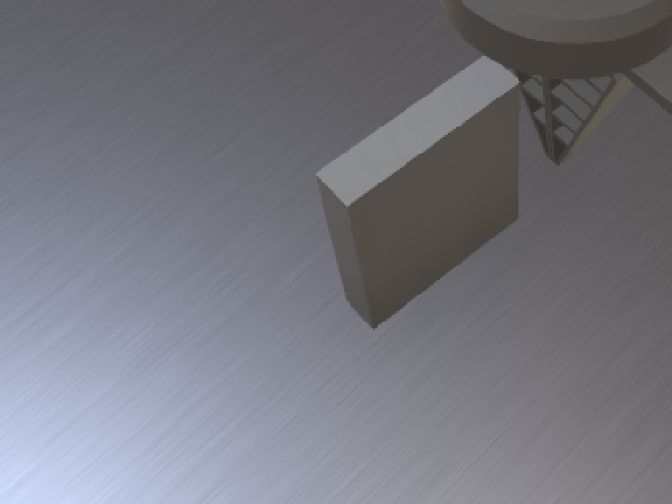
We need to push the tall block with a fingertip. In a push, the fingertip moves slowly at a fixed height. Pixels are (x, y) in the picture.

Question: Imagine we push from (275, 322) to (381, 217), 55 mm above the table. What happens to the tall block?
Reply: It slides along with almost no turn.
